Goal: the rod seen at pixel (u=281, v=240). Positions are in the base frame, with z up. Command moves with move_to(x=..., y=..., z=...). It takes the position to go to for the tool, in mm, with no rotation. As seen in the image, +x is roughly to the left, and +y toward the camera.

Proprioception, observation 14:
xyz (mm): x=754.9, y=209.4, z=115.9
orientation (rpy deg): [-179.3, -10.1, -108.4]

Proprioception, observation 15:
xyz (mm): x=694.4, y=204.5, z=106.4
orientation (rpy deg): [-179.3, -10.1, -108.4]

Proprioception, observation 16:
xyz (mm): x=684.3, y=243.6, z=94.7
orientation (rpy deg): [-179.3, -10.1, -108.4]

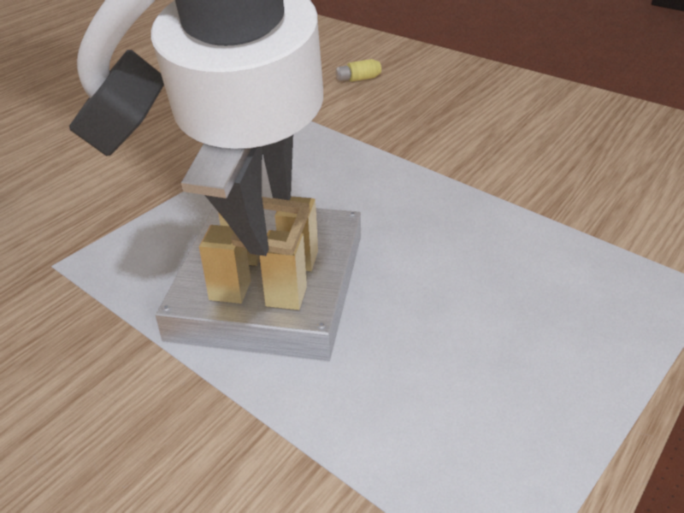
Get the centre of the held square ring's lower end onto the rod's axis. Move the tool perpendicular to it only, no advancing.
move_to(x=680.9, y=226.8, z=94.7)
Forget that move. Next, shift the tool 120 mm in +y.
move_to(x=684.3, y=363.6, z=94.7)
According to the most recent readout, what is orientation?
[-179.3, -10.1, -108.4]
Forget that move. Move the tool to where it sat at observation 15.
move_to(x=694.4, y=204.5, z=106.4)
